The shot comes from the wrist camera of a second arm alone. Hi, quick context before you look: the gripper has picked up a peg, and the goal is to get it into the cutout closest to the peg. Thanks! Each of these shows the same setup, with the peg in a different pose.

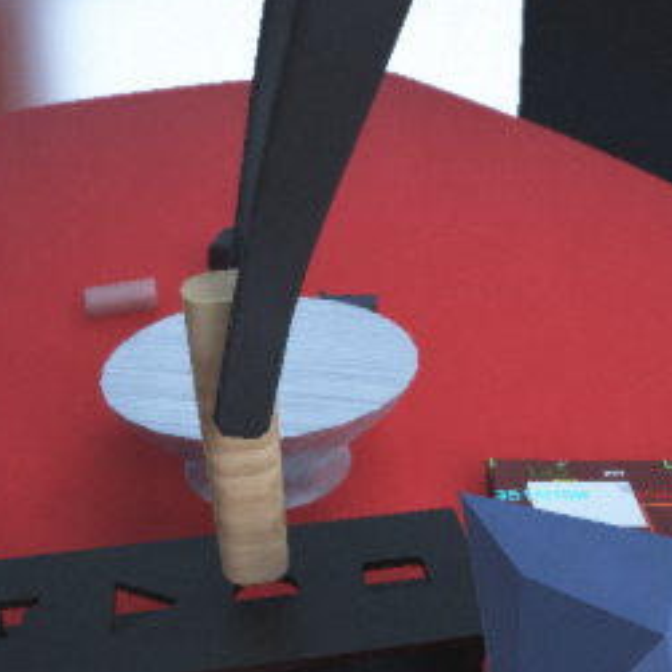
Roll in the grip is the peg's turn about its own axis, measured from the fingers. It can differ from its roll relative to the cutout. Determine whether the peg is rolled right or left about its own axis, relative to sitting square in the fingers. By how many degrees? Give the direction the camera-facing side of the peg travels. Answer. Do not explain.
0.0°
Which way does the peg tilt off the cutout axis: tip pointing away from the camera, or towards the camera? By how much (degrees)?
9.0° away
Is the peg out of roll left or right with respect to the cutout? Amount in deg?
0.5° left
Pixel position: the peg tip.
(255, 565)
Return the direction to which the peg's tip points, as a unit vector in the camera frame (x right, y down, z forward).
[-0.01, 0.68, 0.73]

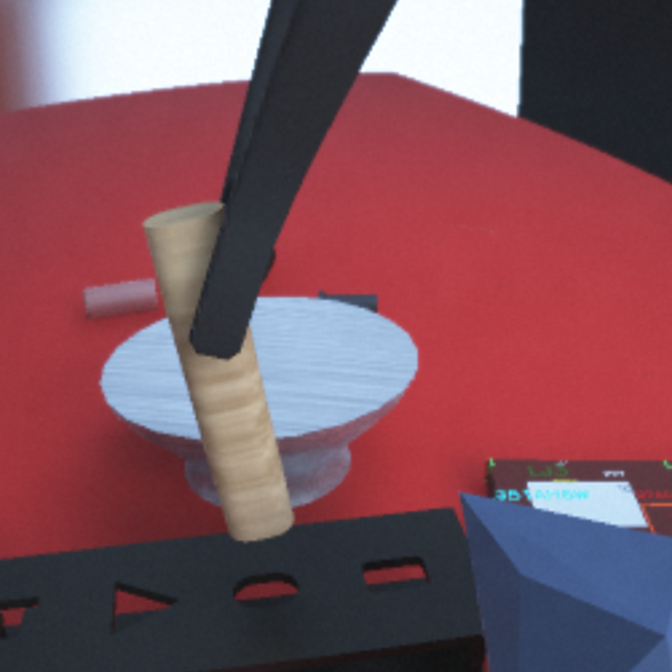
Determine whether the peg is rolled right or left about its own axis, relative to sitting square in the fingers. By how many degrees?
0.1° right
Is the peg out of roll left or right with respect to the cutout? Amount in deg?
0.7° left
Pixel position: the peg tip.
(261, 523)
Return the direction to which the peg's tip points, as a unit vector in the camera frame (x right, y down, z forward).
[0.14, 0.77, 0.62]

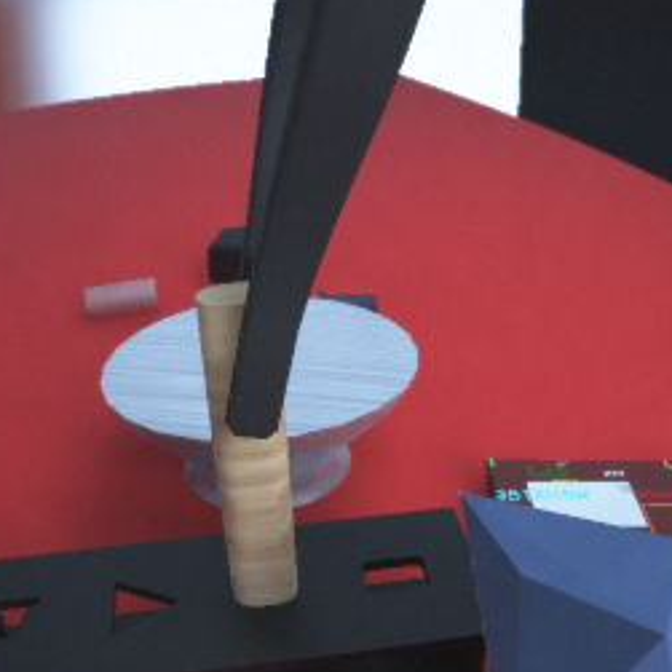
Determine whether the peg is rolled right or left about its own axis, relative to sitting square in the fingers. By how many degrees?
0.0°
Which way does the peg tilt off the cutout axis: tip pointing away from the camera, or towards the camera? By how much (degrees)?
0.0°
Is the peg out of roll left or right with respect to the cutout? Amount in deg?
0.0°
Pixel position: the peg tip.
(265, 589)
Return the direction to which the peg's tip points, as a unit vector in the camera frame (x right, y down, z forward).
[0.02, 0.79, 0.61]

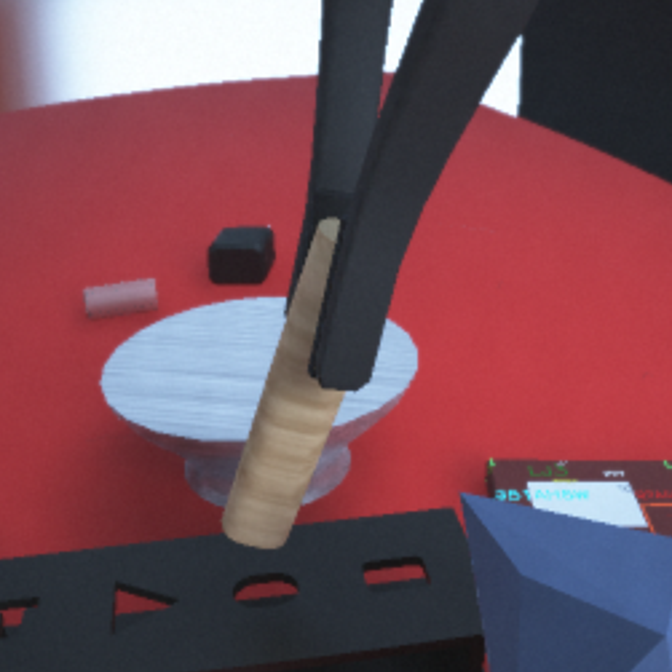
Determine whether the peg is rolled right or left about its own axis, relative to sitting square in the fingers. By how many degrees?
12.3° left
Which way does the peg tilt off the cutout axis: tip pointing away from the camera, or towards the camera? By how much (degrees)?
9.7° away
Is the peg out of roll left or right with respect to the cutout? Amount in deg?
8.0° left
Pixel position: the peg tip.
(254, 528)
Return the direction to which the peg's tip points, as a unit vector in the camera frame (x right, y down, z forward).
[-0.32, 0.68, 0.67]

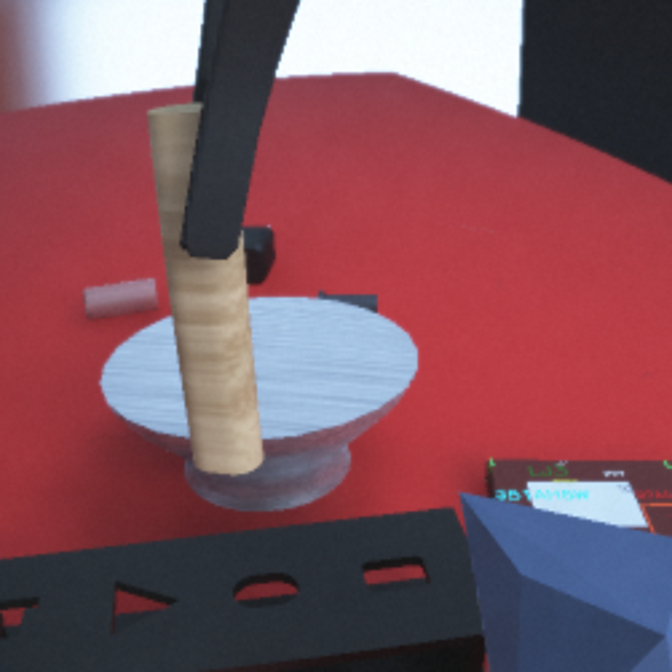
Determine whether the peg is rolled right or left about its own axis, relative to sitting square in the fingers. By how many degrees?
28.5° left
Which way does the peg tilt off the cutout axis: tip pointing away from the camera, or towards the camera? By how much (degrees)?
0.5° towards
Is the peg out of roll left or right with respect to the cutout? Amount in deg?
23.9° left
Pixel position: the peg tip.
(228, 458)
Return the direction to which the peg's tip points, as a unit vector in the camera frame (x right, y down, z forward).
[0.03, 0.79, 0.61]

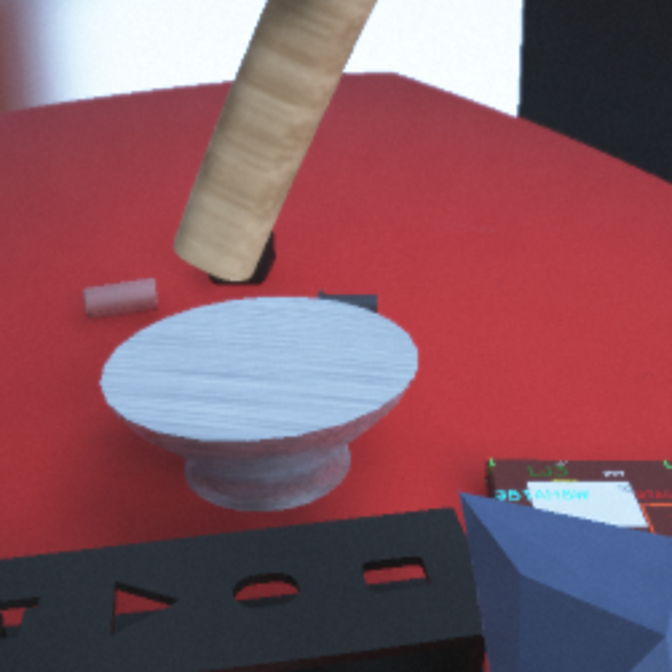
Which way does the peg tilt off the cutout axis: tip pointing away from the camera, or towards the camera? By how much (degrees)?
14.3° away
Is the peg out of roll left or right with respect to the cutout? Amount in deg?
24.2° left
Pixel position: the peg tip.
(213, 256)
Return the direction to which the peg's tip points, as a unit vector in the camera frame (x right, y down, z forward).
[-0.40, 0.61, 0.68]

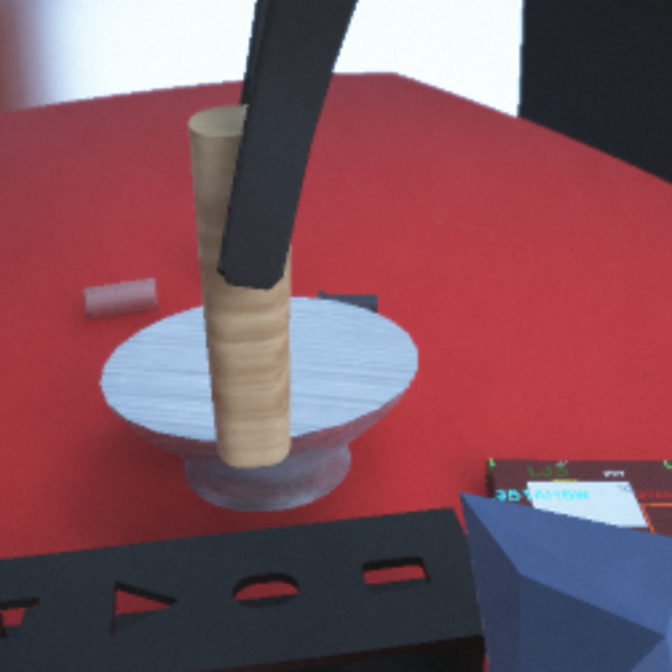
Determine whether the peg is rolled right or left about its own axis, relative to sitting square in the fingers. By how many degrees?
0.4° left
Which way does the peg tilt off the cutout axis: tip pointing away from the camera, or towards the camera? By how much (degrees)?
15.8° away
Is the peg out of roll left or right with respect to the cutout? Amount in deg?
1.6° left
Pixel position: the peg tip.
(253, 446)
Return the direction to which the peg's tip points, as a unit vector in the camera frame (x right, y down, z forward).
[-0.05, 0.60, 0.80]

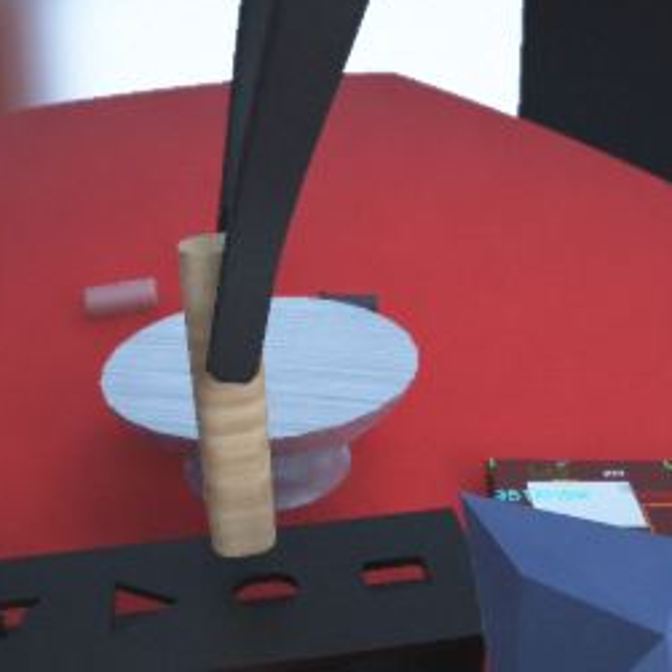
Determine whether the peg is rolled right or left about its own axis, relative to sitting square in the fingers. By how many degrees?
2.8° right
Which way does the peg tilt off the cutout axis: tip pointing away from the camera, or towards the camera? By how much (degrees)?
1.5° away
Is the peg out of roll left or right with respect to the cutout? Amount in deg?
5.3° right
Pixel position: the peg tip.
(243, 540)
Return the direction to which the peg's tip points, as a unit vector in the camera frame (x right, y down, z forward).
[0.00, 0.77, 0.63]
